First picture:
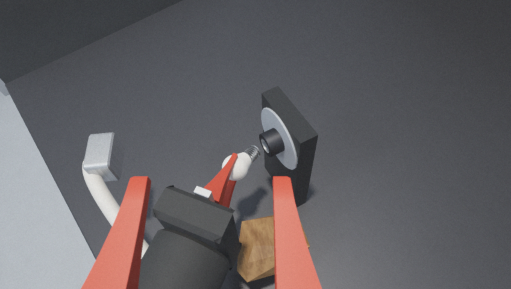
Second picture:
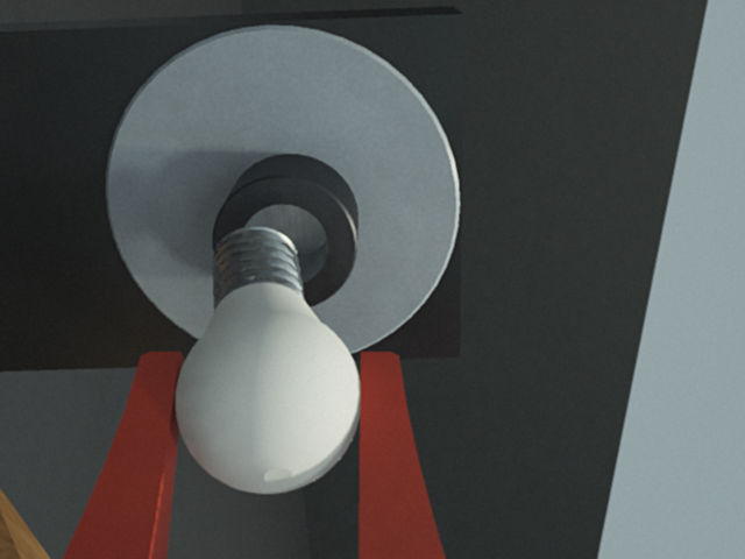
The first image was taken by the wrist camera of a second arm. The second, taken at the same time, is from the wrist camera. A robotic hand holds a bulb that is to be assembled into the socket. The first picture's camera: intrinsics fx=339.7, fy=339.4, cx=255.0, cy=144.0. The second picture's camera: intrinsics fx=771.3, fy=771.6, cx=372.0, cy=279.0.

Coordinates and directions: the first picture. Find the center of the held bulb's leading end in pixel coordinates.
[255, 150]
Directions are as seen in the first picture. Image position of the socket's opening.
[265, 145]
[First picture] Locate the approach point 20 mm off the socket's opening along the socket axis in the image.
[247, 154]
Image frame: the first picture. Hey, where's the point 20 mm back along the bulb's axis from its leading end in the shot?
[242, 161]
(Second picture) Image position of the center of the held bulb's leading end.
[254, 257]
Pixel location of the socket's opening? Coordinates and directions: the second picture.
[284, 246]
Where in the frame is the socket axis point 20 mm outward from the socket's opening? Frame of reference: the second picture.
[270, 293]
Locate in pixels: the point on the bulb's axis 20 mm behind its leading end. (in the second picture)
[264, 347]
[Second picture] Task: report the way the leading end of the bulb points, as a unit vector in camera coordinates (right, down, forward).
[-0.18, -0.67, 0.72]
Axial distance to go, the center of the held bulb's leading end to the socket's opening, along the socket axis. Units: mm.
9.5 mm
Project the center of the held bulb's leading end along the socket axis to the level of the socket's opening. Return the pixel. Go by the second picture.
[262, 236]
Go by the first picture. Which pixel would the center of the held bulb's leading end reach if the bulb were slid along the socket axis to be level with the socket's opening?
[264, 146]
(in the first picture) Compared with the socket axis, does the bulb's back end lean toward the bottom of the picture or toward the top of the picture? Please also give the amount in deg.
12° down
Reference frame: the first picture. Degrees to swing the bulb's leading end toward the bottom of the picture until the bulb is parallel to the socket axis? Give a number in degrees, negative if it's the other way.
12
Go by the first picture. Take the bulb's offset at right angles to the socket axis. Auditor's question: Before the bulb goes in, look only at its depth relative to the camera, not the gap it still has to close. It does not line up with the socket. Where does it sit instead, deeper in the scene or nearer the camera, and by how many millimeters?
Deeper in the scene, 4.2 mm
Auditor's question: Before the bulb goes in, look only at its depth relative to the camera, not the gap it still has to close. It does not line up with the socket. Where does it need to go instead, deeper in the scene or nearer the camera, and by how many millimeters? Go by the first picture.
Nearer the camera, 4.2 mm
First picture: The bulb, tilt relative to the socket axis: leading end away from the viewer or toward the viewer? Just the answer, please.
away
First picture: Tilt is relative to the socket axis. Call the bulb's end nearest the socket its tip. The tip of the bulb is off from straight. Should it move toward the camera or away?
toward
